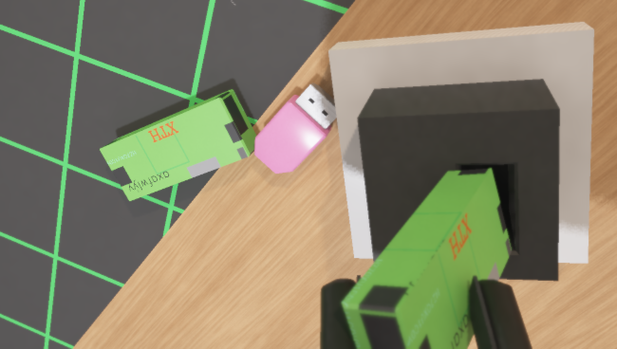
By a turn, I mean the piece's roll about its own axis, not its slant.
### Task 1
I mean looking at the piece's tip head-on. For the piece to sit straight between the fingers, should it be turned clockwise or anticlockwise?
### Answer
anticlockwise

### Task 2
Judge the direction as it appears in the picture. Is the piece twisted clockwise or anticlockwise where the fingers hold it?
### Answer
anticlockwise
